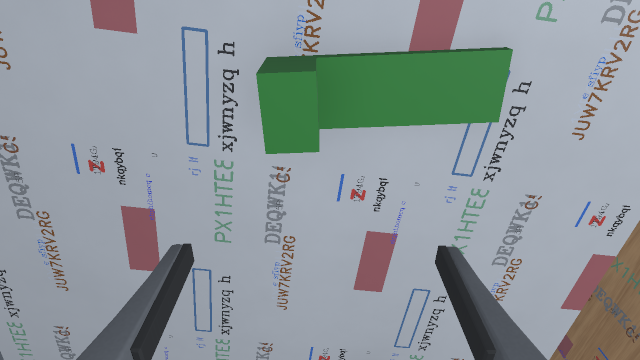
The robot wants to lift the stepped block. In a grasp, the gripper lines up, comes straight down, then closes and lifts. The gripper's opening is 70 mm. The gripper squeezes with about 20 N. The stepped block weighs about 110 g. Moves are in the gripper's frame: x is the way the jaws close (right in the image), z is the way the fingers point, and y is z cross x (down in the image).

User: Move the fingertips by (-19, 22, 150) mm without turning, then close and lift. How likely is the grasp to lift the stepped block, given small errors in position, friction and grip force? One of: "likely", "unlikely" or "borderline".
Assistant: borderline

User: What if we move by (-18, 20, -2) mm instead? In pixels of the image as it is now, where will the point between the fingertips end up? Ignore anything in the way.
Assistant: (257, 307)
